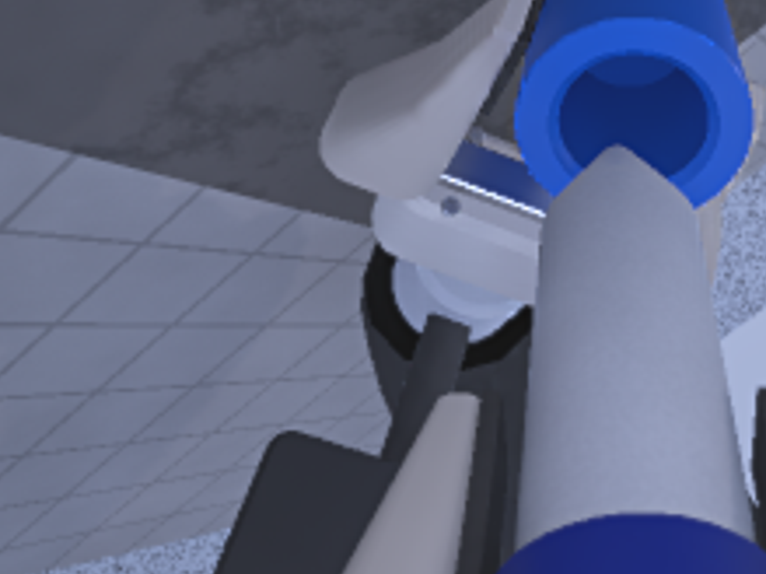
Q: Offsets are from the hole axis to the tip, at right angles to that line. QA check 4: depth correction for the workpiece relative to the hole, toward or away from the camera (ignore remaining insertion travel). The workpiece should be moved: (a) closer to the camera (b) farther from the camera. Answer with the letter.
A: a
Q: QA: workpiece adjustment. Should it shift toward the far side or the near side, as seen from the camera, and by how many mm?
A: Near side, 6.3 mm
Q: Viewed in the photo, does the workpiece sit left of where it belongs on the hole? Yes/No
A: Yes
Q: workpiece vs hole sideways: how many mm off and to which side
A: 2.9 mm, left
